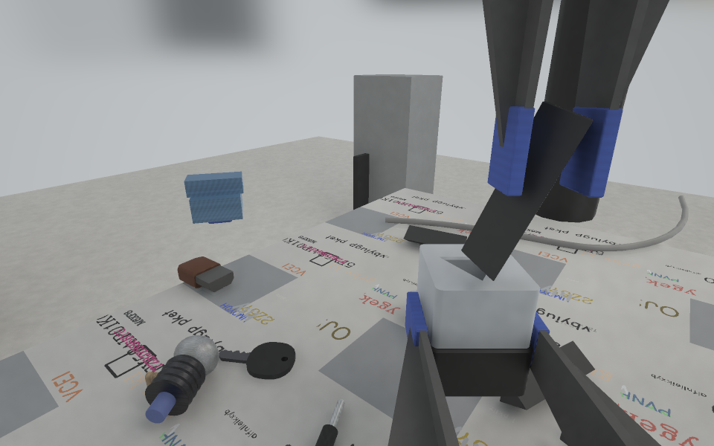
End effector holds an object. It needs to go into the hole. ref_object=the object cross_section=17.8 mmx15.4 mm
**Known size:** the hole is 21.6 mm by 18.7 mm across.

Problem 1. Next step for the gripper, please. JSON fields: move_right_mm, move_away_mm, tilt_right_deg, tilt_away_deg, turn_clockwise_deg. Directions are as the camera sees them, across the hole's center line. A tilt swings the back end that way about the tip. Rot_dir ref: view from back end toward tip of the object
{"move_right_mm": -4.6, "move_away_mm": 13.7, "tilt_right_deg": -20, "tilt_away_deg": 0, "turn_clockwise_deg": -2}
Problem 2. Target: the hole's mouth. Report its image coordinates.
[473, 264]
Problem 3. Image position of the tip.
[485, 265]
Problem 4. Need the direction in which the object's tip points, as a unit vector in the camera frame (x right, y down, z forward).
[-0.33, 0.84, 0.43]
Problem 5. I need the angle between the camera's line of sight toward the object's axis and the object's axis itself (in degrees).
67
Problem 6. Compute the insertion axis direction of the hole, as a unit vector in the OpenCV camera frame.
[0.00, 0.94, 0.34]
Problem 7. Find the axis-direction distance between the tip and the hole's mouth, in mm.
6.6
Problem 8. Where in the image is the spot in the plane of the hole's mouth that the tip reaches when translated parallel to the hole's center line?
[483, 281]
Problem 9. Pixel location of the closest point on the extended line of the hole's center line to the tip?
[474, 249]
